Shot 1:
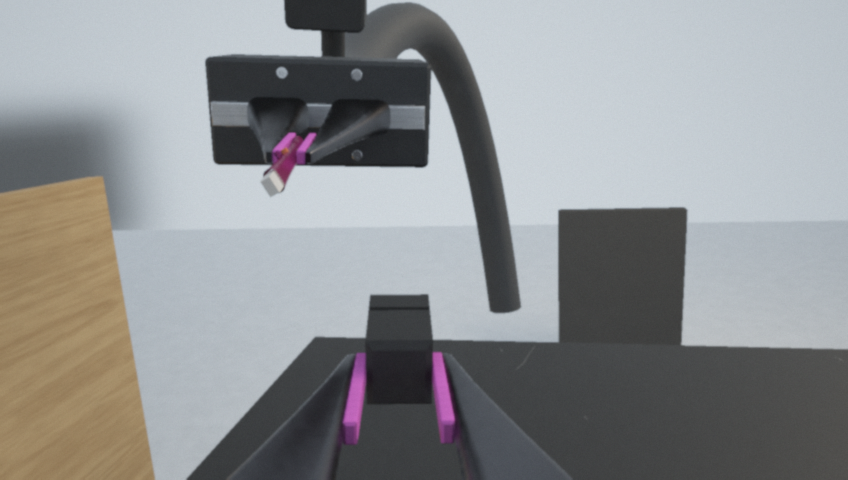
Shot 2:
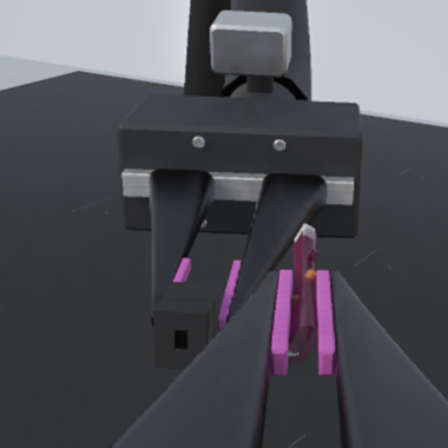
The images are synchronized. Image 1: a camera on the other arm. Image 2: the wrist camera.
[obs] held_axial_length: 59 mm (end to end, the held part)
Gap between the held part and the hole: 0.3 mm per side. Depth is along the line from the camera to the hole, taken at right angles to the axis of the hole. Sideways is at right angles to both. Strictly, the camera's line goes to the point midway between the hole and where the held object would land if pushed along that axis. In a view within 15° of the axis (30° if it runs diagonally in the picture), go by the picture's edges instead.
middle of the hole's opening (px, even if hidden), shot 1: x=399, y=322
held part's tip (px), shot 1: x=269, y=187
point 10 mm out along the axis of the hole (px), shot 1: x=399, y=304
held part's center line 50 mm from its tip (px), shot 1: x=296, y=150
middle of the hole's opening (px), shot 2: x=181, y=340
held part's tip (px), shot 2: x=304, y=233
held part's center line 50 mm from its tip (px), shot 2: x=303, y=320
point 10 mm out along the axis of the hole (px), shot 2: x=172, y=356
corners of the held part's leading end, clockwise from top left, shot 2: x=304, y=223, x=314, y=228, x=304, y=244, x=294, y=238
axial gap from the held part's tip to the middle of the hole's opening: 9.5 mm
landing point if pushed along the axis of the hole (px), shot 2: x=306, y=224
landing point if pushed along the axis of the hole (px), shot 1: x=261, y=198
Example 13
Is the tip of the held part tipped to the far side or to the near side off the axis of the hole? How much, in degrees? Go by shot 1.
near side, 3 degrees
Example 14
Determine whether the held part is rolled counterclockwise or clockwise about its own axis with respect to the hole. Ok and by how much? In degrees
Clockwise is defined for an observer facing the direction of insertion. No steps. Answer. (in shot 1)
clockwise, 29 degrees
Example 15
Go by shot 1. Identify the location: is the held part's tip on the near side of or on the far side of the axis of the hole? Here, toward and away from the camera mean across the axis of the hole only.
near side
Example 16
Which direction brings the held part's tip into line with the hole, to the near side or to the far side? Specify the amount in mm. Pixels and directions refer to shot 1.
far side, 23.2 mm
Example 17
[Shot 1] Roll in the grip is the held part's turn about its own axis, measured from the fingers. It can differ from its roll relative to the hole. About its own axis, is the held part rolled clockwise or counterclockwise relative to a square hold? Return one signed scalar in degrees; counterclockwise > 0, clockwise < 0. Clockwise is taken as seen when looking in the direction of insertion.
-30
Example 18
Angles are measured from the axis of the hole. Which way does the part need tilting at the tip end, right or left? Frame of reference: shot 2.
Right
